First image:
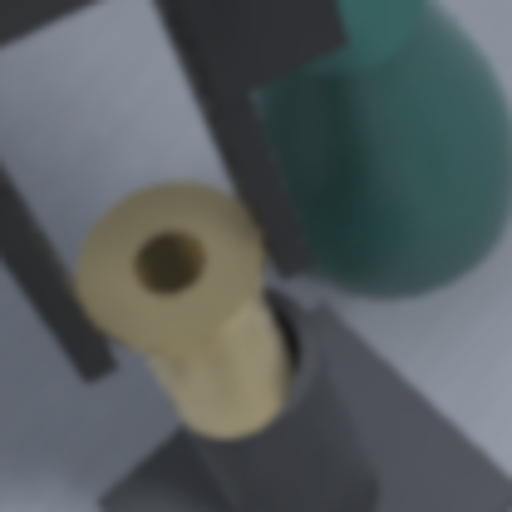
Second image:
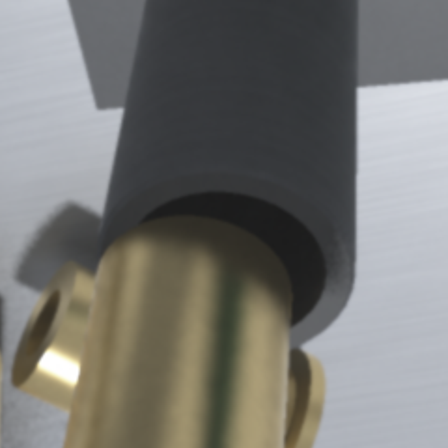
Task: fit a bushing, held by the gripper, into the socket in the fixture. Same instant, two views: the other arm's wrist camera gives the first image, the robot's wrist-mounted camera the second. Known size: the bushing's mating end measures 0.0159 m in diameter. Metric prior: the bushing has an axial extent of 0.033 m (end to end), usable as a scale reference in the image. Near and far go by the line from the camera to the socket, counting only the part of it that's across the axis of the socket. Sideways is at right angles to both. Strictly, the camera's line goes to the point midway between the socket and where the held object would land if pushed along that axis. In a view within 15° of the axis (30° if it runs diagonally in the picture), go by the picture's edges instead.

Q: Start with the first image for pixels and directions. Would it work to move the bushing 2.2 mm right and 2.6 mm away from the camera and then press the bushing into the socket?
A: Yes. It's already straight, so go ahead.

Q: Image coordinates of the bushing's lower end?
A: (231, 379)

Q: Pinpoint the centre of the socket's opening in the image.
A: (239, 355)

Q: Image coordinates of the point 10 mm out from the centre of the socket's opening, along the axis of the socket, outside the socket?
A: (222, 322)

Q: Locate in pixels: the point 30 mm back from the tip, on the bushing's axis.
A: (176, 274)

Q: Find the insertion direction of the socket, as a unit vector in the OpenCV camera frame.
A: [0.02, 0.46, 0.89]

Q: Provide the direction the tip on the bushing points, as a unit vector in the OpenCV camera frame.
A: [0.02, 0.46, 0.89]

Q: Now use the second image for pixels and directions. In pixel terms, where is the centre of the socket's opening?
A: (224, 269)

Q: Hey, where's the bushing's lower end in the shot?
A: (193, 289)

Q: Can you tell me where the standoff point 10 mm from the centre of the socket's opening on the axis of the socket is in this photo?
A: (214, 366)

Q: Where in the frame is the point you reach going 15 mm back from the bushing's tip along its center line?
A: (174, 441)

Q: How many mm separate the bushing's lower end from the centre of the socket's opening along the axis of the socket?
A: 0.2 mm

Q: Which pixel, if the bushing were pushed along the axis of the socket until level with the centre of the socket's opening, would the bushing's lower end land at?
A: (193, 288)

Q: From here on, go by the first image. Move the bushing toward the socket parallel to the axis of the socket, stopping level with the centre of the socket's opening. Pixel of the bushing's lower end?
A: (231, 380)

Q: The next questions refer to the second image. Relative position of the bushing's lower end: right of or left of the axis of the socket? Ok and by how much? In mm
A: left, 2.3 mm

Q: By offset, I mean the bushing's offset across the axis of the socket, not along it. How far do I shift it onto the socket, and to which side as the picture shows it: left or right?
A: 2.3 mm to the right
